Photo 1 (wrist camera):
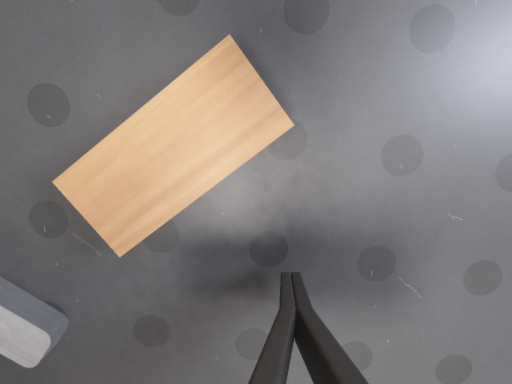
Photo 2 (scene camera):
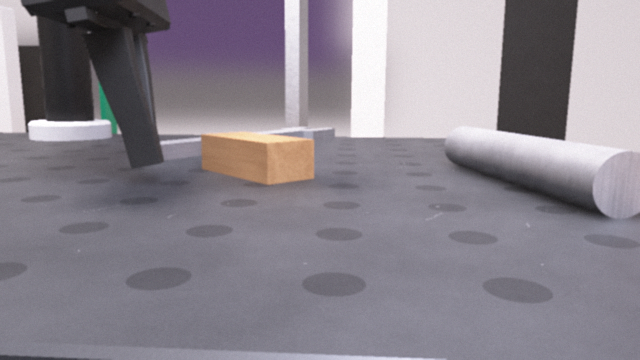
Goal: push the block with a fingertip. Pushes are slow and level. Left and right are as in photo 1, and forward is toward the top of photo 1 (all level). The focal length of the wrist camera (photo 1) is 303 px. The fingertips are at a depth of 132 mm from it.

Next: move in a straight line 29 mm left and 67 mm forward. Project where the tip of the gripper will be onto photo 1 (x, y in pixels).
(220, 131)

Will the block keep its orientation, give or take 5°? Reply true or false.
false
